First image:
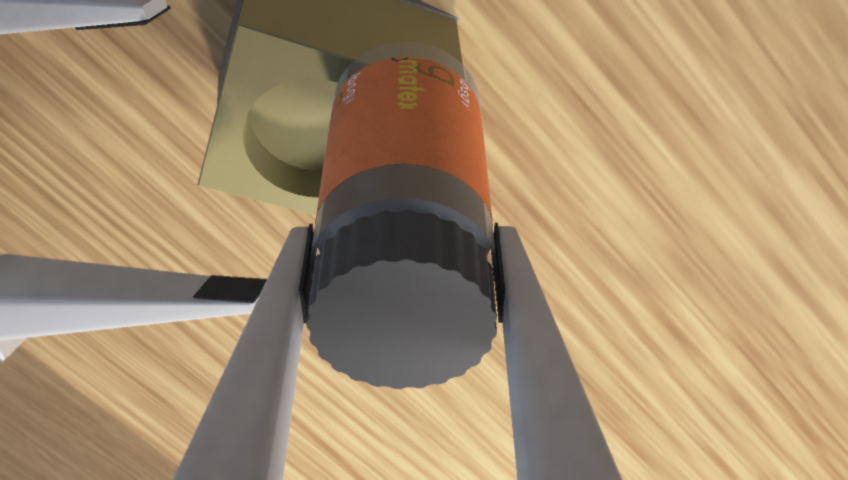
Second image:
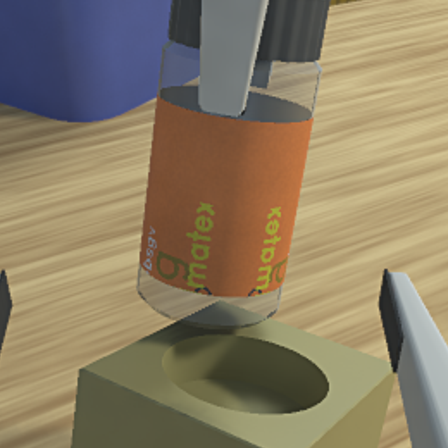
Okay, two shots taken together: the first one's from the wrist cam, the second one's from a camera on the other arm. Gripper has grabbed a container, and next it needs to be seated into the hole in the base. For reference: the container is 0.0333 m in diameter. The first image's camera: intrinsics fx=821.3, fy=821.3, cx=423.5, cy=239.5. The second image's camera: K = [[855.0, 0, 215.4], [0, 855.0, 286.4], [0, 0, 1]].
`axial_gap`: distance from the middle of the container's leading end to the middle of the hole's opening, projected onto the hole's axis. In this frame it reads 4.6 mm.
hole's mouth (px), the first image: (315, 141)
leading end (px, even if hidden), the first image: (406, 103)
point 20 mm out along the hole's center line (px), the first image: (310, 192)
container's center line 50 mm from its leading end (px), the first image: (403, 249)
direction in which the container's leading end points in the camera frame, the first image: [0.00, -0.66, 0.75]
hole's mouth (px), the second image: (245, 371)
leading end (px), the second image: (207, 300)
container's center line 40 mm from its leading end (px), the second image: (231, 131)
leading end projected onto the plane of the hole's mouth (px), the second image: (204, 319)
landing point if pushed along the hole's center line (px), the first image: (406, 92)
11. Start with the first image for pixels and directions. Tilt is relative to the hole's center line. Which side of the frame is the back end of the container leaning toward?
Left
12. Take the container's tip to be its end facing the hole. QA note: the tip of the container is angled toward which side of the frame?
Right
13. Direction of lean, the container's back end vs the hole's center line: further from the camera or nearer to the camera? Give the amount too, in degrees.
nearer, 0.1°
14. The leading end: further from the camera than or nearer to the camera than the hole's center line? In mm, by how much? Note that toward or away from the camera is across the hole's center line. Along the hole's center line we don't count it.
nearer, 15 mm
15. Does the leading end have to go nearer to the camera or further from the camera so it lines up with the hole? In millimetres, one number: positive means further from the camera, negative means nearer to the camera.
15
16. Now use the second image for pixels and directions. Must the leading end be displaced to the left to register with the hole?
no
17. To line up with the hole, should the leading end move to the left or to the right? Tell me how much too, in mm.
right, 11 mm
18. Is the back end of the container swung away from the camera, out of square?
No
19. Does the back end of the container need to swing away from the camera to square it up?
Yes
